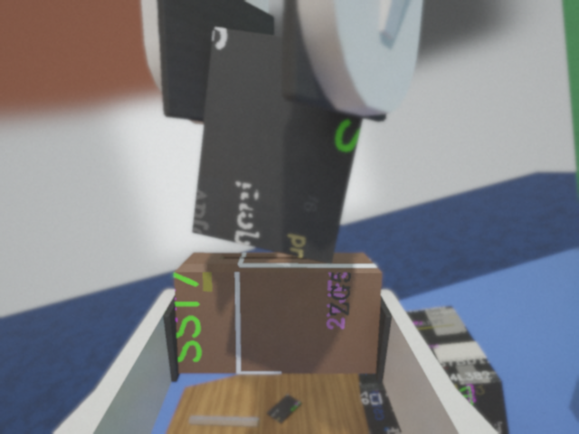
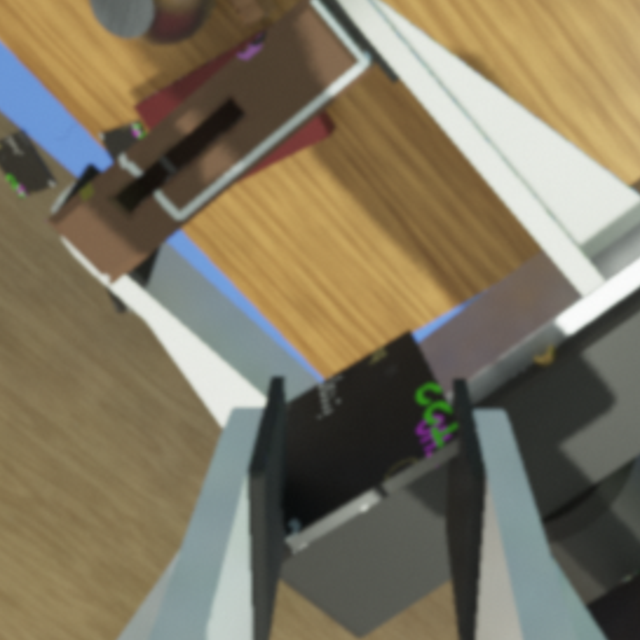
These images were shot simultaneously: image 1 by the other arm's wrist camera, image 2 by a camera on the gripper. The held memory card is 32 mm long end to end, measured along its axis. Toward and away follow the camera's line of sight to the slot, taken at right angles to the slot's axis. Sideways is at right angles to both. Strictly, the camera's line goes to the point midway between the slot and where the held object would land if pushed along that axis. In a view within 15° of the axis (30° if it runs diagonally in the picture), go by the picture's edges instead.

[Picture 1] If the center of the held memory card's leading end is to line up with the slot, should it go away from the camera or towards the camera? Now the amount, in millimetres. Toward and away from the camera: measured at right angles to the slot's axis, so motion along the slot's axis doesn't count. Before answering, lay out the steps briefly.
Picture 1: leading end at (260, 247), slot at (265, 256)
Picture 2: leading end at (345, 373), slot at (178, 158)
Let g be the gap along the axis, d the offset away from picture 1's camera, and s the offset to the right in picture 1
s ≈ -1.0 mm
In picture 1 it looks 1.6 mm out along the axis: 0.96 g + 0.3 d = 1.6
In picture 2 it looks 40.5 mm across the axis (right is positive): -1.0 d + 0.04 s = 40.5
Solving: g = 14.3 mm, d = -40.5 mm
Answer: away, 40.5 mm

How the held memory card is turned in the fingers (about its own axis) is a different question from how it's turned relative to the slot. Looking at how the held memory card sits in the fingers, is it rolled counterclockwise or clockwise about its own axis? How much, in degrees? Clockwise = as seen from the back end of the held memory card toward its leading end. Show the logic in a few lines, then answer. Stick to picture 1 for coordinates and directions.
Across its leading end, its midline runs from (193, 232) to (331, 262)
Square in the fingers, that would run from (216, 226) to (319, 274)
So it's rolled about 31° counterclockwise
Answer: counterclockwise, 31 degrees

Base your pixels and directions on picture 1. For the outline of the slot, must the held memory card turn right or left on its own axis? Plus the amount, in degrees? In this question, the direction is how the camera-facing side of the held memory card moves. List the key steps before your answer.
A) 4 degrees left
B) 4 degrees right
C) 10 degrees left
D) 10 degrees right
Across its leading end, its midline runs from (193, 232) to (331, 262)
Matched to the slot, that would run from (189, 235) to (330, 258)
So it's rolled about 10° left
Answer: D

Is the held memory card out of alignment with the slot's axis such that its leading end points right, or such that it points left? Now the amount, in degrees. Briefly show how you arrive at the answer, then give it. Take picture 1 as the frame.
Leading end at (260, 247)
20 mm back along its center line: (280, 124)
If it were straight, that would be at (260, 123)
The difference has a component of 20.0 px right
At about 6.46 px/mm, that's 20.0 / 6.46 = 3.1 mm
Its back end leans asin(3.1 / 20) = 9° that way, so its leading end points left
Answer: left, 9 degrees

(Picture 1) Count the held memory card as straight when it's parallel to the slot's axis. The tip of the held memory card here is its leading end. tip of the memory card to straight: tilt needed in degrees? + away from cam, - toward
-4°
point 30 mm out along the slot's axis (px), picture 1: (265, 155)
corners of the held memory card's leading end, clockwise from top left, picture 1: (191, 233), (196, 230), (331, 260), (331, 265)
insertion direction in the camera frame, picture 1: [-0.01, 0.99, 0.17]
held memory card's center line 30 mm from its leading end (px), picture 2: (375, 484)
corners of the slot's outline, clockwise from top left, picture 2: (112, 198), (229, 97), (246, 116), (128, 215)
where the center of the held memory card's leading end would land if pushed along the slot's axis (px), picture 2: (348, 332)
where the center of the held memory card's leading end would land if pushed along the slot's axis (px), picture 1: (260, 325)
